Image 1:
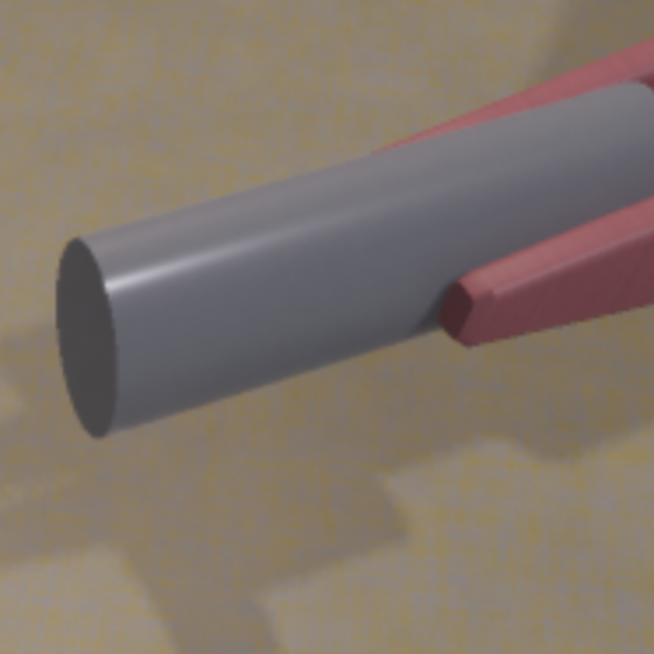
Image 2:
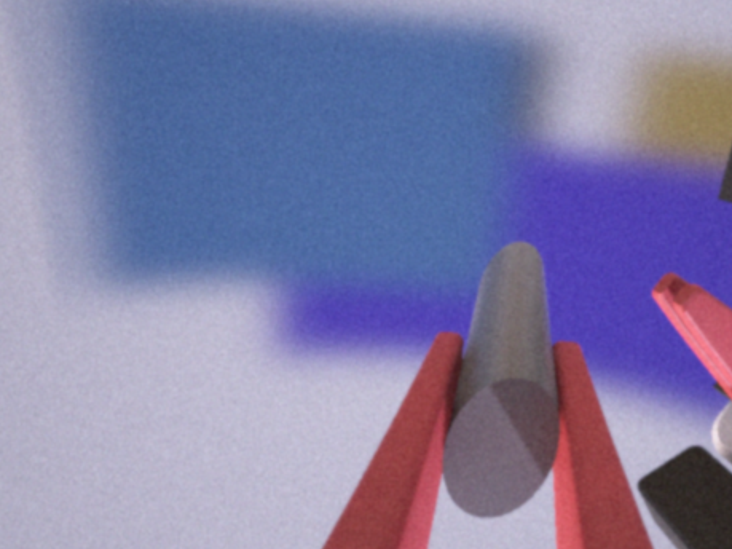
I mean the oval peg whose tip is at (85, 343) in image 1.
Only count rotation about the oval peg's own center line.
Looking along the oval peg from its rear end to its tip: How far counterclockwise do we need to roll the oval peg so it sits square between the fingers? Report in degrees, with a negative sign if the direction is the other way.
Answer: 15
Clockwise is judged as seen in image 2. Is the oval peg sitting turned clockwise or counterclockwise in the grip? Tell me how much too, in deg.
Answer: clockwise, 15°
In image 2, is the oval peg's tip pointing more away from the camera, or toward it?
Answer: away
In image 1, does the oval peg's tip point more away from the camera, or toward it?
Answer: toward
